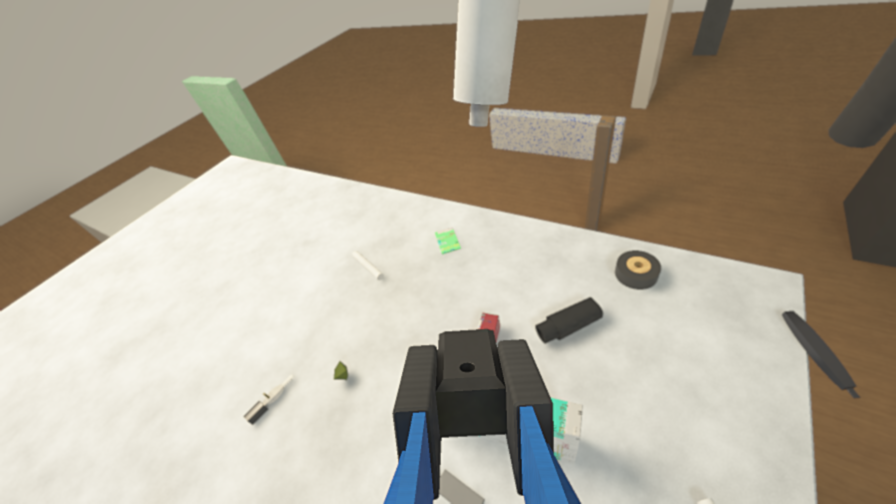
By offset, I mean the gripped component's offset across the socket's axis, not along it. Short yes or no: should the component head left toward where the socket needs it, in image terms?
Yes
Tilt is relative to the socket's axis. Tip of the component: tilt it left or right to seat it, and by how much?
Right by 7.4°
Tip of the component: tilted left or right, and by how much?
Left by 7.4°
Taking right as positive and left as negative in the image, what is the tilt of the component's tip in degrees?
-7.4°
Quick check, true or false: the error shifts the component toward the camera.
False
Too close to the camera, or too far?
Too far.
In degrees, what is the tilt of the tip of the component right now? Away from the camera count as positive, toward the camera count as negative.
+11.3°
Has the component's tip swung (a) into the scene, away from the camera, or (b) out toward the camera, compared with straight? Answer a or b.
a
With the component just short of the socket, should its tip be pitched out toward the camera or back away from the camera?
Out toward the camera
